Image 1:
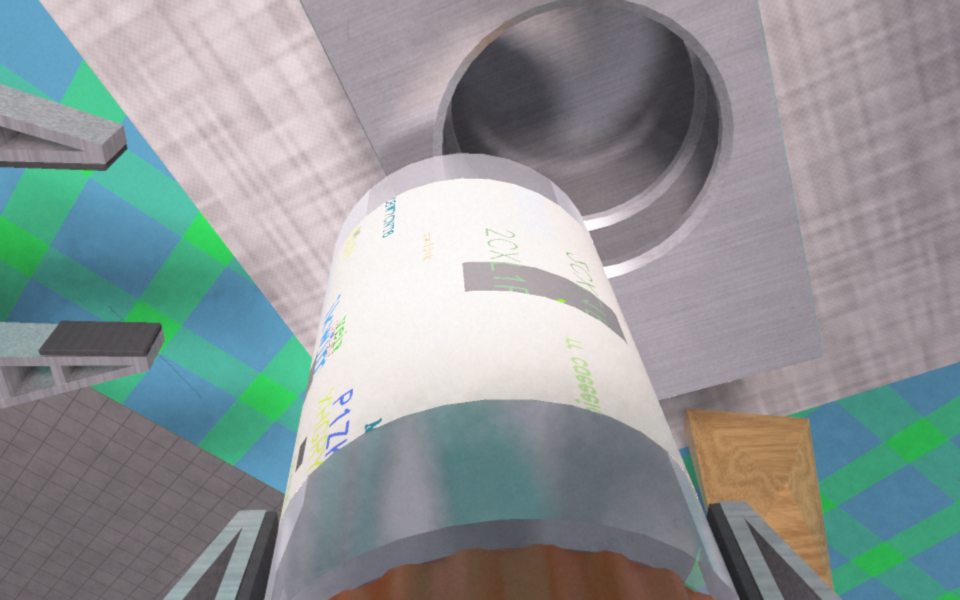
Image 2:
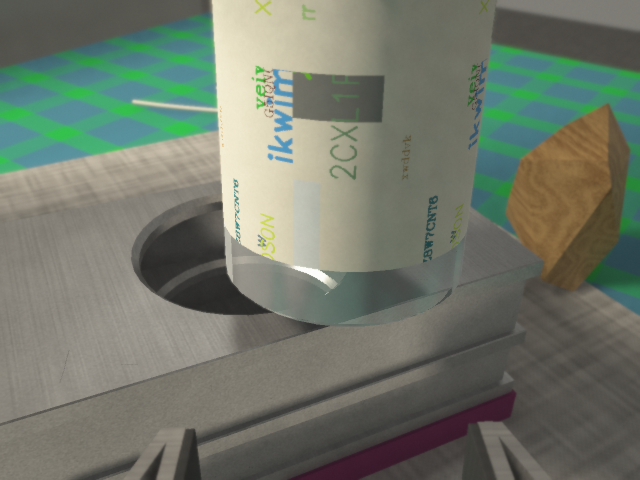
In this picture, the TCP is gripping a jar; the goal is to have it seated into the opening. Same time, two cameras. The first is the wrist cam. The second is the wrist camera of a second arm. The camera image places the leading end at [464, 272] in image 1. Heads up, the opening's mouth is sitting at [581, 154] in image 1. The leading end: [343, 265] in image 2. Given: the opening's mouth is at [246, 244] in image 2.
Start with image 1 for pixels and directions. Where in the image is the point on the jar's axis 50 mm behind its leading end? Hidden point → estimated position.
[477, 411]
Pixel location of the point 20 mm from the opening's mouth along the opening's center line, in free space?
[588, 191]
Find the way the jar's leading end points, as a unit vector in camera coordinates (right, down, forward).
[-0.07, -0.54, 0.84]
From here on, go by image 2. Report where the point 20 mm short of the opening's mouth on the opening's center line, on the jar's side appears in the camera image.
[244, 186]
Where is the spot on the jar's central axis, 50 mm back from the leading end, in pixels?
[350, 78]
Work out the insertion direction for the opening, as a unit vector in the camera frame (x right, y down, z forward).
[-0.02, 0.84, 0.54]
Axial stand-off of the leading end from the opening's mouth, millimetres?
9.7 mm
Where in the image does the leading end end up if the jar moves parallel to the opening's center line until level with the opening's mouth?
[341, 294]
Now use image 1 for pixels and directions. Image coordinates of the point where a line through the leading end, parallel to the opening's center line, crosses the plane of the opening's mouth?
[466, 252]
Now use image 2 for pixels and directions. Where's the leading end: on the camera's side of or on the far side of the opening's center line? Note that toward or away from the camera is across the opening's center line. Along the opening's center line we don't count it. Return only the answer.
camera's side
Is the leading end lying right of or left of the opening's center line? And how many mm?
right, 27.6 mm
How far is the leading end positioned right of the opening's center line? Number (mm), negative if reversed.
27.6
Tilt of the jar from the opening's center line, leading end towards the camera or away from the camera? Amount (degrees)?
towards, 6.0°
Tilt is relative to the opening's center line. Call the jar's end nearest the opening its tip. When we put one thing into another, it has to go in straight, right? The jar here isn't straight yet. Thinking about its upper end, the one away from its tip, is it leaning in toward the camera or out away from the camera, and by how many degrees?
Out away from the camera, 6.0 degrees.
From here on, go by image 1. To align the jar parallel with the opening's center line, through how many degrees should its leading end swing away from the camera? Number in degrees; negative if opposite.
0.3
